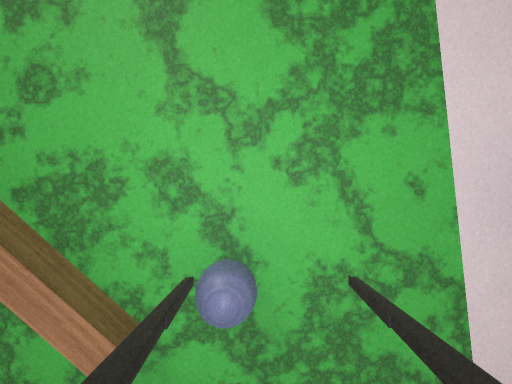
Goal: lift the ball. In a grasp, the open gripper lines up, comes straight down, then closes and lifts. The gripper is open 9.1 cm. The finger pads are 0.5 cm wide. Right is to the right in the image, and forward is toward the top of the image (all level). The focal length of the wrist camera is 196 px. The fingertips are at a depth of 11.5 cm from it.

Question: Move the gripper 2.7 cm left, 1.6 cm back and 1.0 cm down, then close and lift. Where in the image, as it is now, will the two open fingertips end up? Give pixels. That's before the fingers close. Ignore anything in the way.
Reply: (155, 297) and (298, 297)

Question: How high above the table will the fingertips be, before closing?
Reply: 2.2 cm

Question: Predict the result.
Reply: It's held firmly, and lifts cleanly.

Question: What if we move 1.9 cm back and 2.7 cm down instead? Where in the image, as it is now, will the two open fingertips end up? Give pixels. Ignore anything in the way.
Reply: (205, 288) and (330, 287)

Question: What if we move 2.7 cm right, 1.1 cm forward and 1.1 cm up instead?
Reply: (237, 269) and (407, 268)
